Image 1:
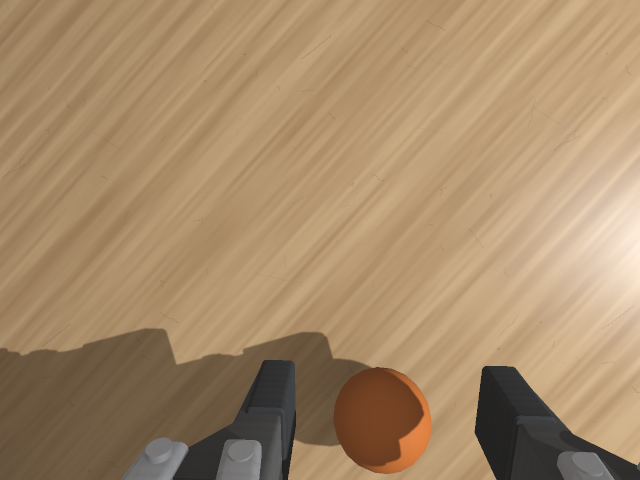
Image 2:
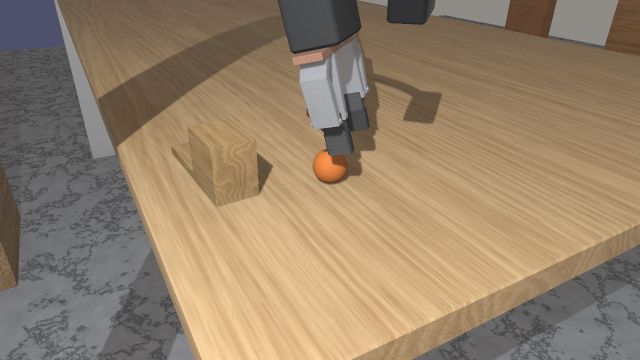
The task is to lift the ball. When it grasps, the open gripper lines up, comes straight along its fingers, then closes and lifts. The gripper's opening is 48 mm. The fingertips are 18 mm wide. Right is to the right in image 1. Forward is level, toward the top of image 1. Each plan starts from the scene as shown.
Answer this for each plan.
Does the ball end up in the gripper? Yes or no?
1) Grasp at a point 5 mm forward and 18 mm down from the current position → No
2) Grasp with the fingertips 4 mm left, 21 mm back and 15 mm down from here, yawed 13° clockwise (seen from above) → No
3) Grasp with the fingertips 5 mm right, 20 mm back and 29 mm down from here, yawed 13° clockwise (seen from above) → Yes
